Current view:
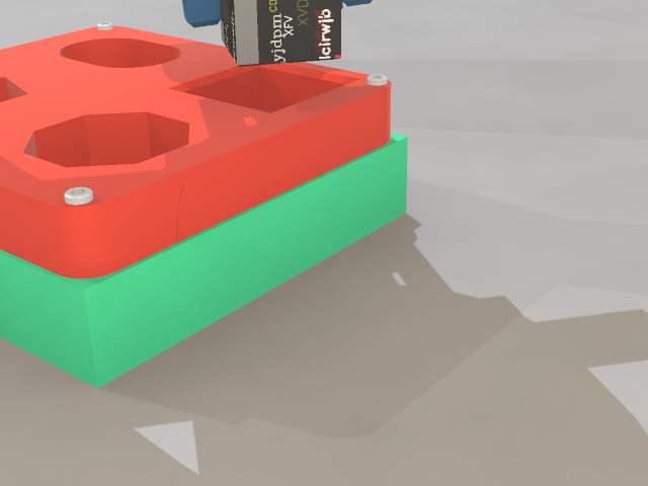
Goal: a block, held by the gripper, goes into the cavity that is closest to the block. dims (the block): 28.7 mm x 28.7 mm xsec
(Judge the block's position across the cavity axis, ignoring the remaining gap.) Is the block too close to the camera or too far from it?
Too close

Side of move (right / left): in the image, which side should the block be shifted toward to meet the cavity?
Left

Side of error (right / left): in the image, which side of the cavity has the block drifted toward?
Right
